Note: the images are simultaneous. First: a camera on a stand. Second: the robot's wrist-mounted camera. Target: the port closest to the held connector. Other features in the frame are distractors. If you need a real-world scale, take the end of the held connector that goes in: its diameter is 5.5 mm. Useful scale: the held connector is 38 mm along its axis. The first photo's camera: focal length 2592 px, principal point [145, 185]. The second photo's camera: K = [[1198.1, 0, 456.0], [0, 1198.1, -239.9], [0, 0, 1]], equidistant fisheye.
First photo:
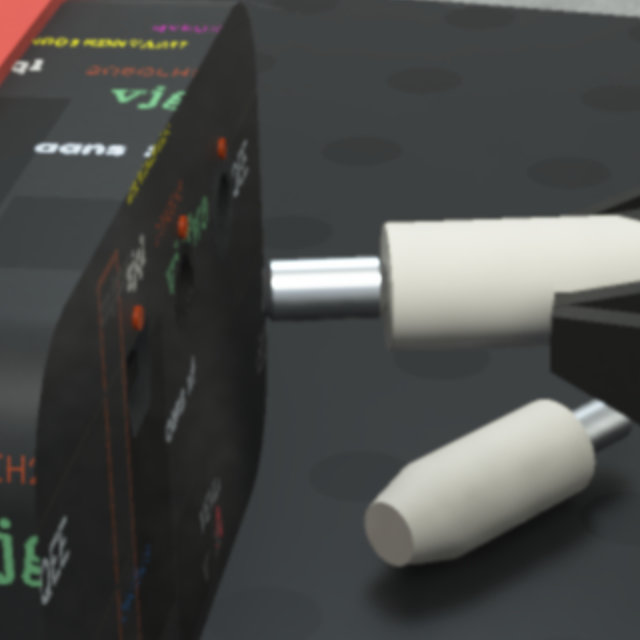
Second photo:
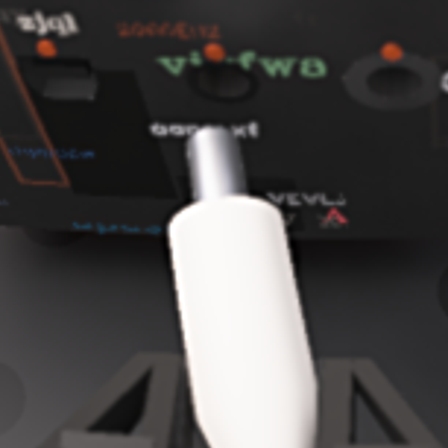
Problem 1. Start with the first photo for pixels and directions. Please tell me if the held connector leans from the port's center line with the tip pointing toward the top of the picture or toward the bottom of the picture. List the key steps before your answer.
Tip at [262, 291]
30 mm back along its center line: [601, 280]
If it were straight, that would be at [606, 306]
The difference has a component of 26.7 px toward the top of the picture
At about 11.48 px/mm, that's 26.7 / 11.48 = 2.3 mm
Its back end leans asin(2.3 / 30) = 4° that way, so its tip points toward the bottom of the picture
Answer: down

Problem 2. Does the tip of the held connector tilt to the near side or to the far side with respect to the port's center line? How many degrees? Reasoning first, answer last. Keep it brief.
If it were straight, the held connector would be seen about 80° from end-on
It's seen about 92° from end-on
Its back end leans 92 - 80 = 12° to the far side, so its tip points to the near side
Answer: 12° to the near side

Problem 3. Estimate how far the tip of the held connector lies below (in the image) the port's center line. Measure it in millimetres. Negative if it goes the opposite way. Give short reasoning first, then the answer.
Tip at [262, 291], port at [184, 285]
Gap along the axis ≈ 7.2 mm
Pushed straight in, it lands at [182, 288]
Its miss has a component of 2.8 px toward the bottom of the picture
Scale that way ≈ 11.23 px/mm
Offset = 2.8 / 11.23 = 0.2 mm
Answer: +0.2
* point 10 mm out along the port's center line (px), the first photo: [294, 290]
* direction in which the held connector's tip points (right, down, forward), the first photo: [-1.00, 0.03, 0.00]
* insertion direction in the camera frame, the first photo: [-0.98, -0.03, 0.21]
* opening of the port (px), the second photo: [222, 82]
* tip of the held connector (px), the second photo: [211, 136]
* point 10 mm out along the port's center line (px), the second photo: [213, 159]
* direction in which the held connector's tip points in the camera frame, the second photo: [-0.25, -0.63, 0.74]
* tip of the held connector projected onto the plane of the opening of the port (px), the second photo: [218, 82]
